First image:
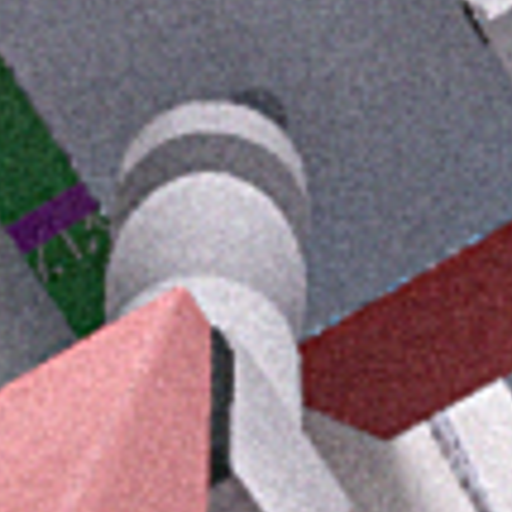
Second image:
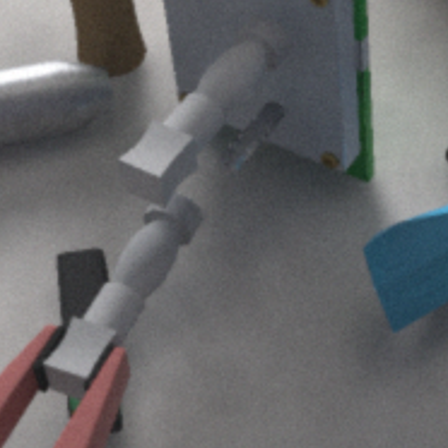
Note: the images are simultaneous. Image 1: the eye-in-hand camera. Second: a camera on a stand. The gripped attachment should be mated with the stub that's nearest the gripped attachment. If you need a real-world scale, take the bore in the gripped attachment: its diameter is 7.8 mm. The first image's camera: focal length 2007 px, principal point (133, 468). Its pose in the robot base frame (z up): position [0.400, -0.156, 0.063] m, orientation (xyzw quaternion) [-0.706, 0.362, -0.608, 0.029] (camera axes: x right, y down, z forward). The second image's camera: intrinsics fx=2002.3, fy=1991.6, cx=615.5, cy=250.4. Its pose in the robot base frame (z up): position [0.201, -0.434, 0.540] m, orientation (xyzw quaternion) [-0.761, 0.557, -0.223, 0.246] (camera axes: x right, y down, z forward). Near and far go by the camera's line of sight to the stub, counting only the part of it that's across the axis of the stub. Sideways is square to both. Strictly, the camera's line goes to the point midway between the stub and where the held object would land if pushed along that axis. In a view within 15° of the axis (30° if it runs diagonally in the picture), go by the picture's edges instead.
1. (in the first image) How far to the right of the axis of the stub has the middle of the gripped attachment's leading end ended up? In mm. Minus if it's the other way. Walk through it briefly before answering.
Leading end at (211, 193), stub at (243, 179)
Gap along the axis ≈ 20.5 mm
Pushed straight on, it lands at (222, 147)
Its miss has a component of 22.4 px to the left
Scale that way ≈ 10.11 px/mm
Offset = 22.4 / 10.11 = 2.2 mm
So: -2.2
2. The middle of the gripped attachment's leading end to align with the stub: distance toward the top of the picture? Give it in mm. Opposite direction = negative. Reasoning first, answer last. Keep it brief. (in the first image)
Leading end at (211, 193), stub at (243, 179)
Gap along the axis ≈ 20.5 mm
Pushed straight on, it lands at (222, 147)
Its miss has a component of 31.4 px toward the top of the picture
Scale that way ≈ 10.0 px/mm
Offset = 31.4 / 10.0 = 3.1 mm
So: -3.1
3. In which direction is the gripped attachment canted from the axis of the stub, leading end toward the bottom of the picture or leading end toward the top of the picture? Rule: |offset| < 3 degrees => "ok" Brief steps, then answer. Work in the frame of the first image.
Leading end at (211, 193)
20 mm back along its center line: (206, 275)
If it were straight, that would be at (198, 248)
The difference has a component of 27.1 px toward the bottom of the picture
At about 12.14 px/mm, that's 27.1 / 12.14 = 2.2 mm
Its back end leans asin(2.2 / 20) = 6° that way, so its leading end points toward the top of the picture
So: Up
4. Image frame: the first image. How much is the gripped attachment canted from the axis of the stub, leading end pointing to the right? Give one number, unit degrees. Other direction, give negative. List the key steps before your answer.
Leading end at (211, 193)
20 mm back along its center line: (206, 275)
If it were straight, that would be at (198, 248)
The difference has a component of 7.9 px to the right
At about 12.47 px/mm, that's 7.9 / 12.47 = 0.6 mm
Its back end leans asin(0.6 / 20) = 2° that way, so its leading end points to the left
So: -2
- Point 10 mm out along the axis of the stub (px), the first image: (240, 202)
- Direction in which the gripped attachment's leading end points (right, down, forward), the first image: [0.06, -0.45, 0.89]
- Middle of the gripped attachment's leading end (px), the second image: (180, 208)
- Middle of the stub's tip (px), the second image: (224, 170)
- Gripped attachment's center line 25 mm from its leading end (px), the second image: (143, 265)
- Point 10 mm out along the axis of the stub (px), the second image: (208, 190)
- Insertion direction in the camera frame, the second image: [0.43, -0.69, 0.59]
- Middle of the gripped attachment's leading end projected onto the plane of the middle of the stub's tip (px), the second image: (214, 166)
